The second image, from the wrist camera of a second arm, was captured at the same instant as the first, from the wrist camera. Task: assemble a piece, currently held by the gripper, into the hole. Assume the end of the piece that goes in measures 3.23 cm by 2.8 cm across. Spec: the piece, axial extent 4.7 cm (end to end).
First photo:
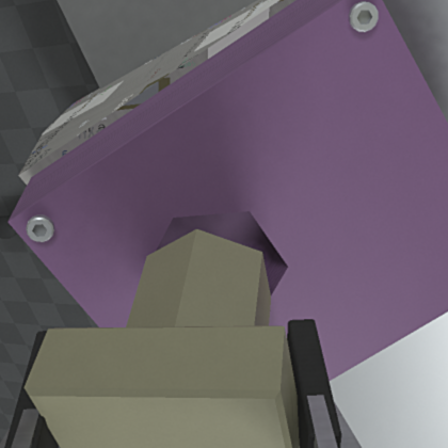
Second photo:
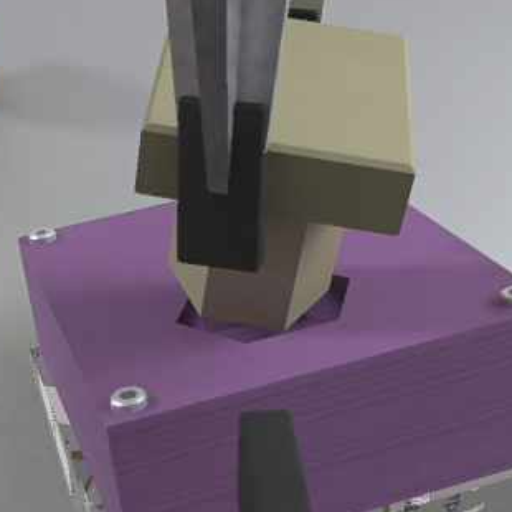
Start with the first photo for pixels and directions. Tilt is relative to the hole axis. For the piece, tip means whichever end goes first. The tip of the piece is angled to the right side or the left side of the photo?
It is angled to the right side.
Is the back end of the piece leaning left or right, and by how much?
Left, 15°
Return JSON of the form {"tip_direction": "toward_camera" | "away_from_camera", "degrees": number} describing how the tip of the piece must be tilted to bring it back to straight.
{"tip_direction": "away_from_camera", "degrees": 17}
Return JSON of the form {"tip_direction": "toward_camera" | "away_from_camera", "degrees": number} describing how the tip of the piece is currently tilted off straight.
{"tip_direction": "toward_camera", "degrees": 17}
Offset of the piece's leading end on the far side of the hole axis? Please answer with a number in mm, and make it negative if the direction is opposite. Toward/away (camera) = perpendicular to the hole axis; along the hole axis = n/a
-2.4
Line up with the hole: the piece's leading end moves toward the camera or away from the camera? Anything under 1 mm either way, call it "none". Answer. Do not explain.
Away
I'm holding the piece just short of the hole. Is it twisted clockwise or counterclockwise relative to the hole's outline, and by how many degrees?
Clockwise, 23 degrees.
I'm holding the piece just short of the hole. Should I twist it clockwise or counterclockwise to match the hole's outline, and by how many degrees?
Counterclockwise, 23 degrees.
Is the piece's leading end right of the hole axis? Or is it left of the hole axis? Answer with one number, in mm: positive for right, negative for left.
-1.4
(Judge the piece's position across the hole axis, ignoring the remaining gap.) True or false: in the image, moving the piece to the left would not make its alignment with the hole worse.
False
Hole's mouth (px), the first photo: (215, 273)
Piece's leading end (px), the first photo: (209, 277)
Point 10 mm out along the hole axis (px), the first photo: (218, 293)
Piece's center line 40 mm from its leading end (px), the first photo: (181, 428)
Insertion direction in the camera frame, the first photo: [-0.09, -0.35, 0.93]
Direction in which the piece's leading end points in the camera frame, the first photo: [0.13, -0.63, 0.77]
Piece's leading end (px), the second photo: (247, 276)
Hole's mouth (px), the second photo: (264, 300)
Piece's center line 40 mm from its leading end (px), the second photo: (279, 109)
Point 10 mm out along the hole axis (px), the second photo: (257, 254)
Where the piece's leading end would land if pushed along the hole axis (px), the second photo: (251, 303)
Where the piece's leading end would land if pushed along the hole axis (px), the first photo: (208, 266)
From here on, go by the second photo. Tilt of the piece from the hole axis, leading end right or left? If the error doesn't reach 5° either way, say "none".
Left
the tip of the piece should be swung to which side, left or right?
right
